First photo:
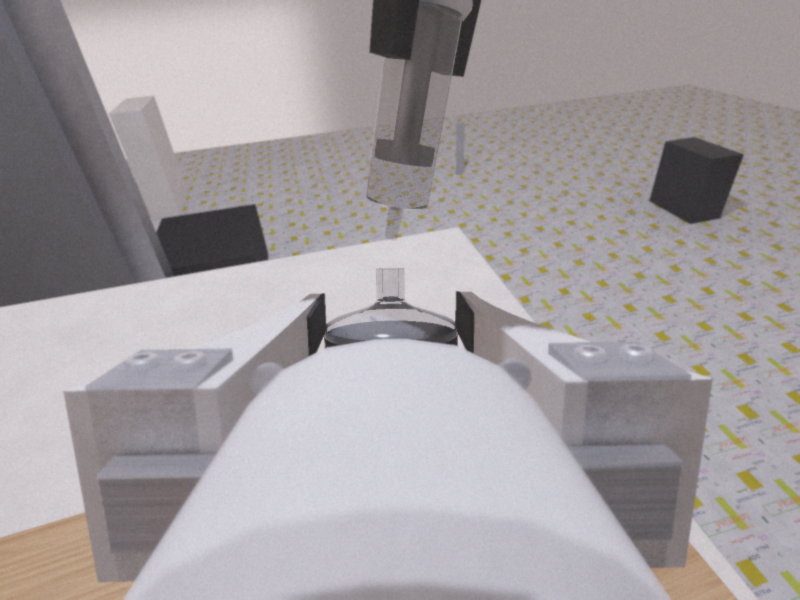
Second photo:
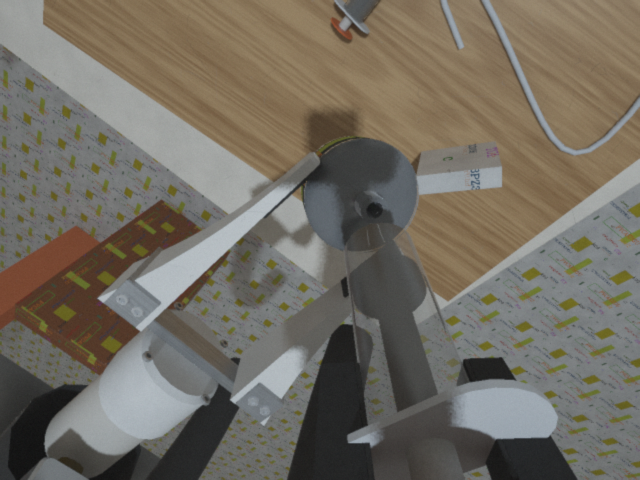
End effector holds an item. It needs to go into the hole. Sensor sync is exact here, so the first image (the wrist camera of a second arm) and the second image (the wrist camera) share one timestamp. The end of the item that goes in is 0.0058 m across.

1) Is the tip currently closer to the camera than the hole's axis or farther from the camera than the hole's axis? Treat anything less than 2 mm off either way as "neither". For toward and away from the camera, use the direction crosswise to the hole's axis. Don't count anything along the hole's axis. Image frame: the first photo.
Closer

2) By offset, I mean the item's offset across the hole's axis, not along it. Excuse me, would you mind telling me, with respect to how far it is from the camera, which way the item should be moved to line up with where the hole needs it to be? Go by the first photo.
Farther from the camera

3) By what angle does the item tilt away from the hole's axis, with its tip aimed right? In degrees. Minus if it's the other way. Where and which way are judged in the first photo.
-9.4

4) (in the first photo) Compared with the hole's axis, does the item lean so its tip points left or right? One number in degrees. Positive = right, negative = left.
-9.4

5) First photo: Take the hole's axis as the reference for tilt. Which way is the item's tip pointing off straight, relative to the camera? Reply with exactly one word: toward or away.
away

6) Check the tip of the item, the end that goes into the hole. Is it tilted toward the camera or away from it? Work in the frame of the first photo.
Away from it

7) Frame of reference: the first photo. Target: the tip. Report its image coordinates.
x=391, y=238

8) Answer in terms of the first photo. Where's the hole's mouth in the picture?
x=390, y=268

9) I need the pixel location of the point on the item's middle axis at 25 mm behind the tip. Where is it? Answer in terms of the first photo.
x=401, y=171

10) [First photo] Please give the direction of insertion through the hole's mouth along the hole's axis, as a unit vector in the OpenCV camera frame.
[0.01, 0.99, 0.12]

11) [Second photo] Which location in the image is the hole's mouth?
x=374, y=210

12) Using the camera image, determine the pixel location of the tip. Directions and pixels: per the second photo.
x=372, y=228

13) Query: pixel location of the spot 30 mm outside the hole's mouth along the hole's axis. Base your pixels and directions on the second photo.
x=398, y=232

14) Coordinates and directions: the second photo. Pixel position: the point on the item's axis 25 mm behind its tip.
x=384, y=272

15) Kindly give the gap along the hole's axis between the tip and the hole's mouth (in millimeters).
11.8

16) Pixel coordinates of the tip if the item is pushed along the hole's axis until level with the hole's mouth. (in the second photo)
x=365, y=220

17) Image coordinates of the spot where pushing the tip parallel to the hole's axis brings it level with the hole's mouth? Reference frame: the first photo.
x=391, y=269

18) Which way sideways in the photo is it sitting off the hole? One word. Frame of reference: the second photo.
left

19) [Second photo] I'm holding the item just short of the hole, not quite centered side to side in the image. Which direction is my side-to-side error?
Leftward.
